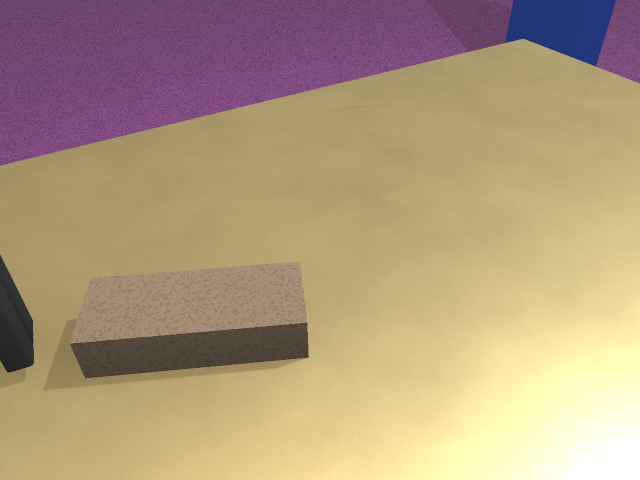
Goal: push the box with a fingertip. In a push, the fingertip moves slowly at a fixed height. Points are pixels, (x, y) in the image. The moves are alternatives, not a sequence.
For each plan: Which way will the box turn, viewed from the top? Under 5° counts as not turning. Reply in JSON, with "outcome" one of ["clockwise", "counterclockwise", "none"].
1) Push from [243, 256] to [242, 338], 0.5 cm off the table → {"outcome": "clockwise"}
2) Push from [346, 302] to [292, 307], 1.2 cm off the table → {"outcome": "none"}
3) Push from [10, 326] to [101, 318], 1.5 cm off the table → {"outcome": "none"}
